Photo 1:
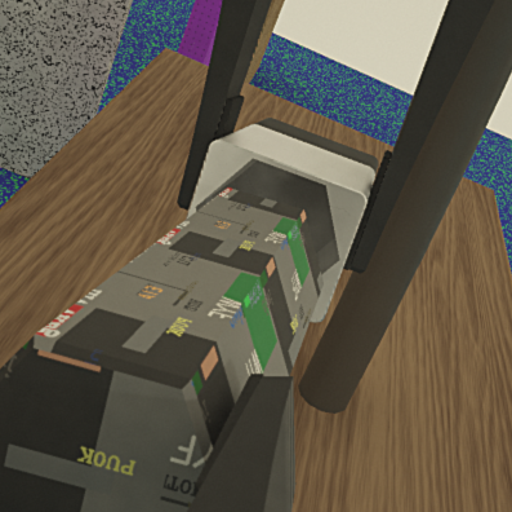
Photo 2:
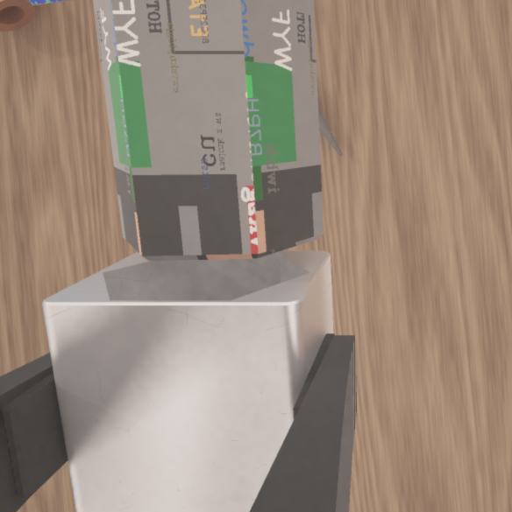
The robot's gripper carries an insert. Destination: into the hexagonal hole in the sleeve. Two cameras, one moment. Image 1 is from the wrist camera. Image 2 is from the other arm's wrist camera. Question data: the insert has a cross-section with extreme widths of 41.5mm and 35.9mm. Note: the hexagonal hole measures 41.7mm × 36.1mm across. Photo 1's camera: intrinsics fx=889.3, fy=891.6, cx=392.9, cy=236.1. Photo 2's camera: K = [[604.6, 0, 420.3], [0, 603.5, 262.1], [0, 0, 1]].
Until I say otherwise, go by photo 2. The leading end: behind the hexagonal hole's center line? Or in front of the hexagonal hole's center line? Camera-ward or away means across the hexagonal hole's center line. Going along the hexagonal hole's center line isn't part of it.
Behind
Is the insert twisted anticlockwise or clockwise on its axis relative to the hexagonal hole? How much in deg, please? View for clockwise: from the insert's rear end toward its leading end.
4° anticlockwise
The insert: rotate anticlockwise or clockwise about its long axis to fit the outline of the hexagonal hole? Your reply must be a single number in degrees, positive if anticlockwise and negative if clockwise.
-4
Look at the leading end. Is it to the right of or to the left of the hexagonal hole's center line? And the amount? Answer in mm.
4.1 mm right
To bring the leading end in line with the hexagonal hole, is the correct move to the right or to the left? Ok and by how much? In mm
4.1 mm left
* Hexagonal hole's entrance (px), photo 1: (267, 233)
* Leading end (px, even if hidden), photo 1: (250, 261)
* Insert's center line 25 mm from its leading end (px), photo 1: (231, 285)
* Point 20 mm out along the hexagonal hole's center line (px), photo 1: (255, 249)
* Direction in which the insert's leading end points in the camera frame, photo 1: [0.02, -0.21, 0.98]
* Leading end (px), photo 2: (224, 240)
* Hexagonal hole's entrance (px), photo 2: (206, 272)
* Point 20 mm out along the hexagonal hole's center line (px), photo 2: (197, 172)
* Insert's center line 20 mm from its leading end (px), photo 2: (216, 144)
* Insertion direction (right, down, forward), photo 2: [0.00, 0.97, 0.25]
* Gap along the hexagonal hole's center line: 4.8 mm
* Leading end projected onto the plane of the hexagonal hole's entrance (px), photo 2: (226, 263)
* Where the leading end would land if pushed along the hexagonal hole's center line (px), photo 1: (253, 257)
